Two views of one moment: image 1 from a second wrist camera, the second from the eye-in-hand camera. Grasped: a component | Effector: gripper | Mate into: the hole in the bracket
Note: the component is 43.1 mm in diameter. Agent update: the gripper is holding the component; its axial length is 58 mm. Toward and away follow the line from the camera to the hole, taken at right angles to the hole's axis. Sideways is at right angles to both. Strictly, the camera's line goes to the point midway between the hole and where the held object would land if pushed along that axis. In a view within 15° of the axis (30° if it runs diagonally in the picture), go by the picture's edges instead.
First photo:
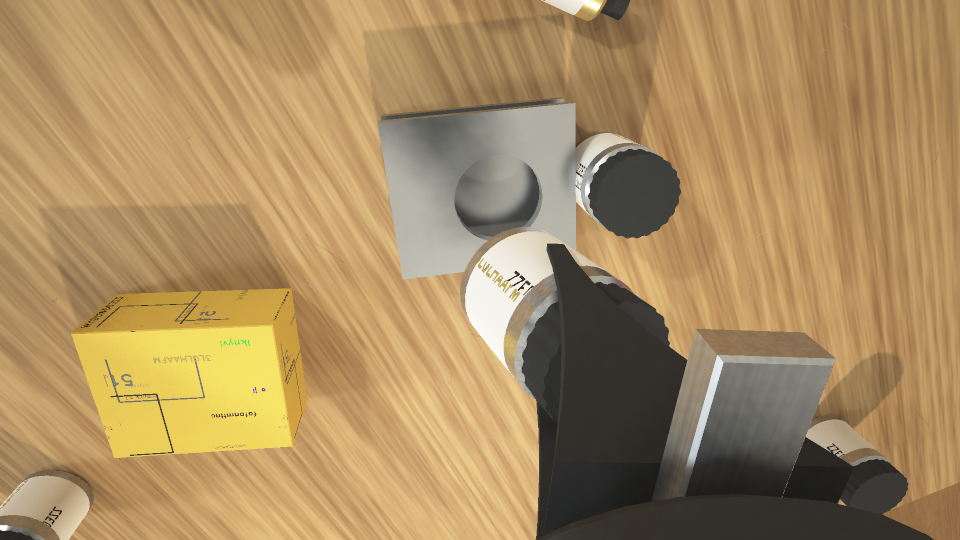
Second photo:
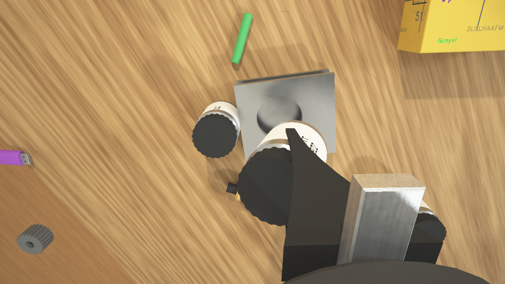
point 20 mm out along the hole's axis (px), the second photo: x=280, y=125
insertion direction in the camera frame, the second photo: [0.04, -0.39, 0.92]
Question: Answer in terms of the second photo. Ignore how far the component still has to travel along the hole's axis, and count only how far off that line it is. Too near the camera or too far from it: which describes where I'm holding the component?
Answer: Too near the camera.
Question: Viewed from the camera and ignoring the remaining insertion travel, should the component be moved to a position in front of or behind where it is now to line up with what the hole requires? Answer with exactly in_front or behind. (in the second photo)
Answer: behind
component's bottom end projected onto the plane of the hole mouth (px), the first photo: x=484, y=211
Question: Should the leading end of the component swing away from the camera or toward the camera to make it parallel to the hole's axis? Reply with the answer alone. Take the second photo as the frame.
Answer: toward
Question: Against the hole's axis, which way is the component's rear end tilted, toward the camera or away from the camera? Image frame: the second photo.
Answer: toward
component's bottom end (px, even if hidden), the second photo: x=295, y=148
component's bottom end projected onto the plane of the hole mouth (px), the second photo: x=286, y=112
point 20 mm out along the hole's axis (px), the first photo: x=504, y=211
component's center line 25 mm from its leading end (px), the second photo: x=287, y=164
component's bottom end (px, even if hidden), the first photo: x=513, y=281
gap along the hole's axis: 86 mm
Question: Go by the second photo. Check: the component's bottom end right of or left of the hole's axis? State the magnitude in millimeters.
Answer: right, 8 mm
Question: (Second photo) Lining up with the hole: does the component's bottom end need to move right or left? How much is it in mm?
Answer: left, 8 mm
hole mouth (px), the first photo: x=498, y=199
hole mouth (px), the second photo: x=279, y=118
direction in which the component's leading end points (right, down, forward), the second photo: [0.33, -0.36, 0.87]
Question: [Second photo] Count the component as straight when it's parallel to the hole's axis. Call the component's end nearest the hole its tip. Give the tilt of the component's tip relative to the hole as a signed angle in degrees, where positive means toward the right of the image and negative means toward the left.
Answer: +16.2°
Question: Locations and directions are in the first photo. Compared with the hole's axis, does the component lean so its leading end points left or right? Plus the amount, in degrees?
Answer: left, 14.6°
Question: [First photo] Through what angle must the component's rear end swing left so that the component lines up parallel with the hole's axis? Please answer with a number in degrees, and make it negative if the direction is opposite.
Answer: 14.6
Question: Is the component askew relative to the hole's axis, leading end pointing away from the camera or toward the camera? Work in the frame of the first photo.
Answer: toward
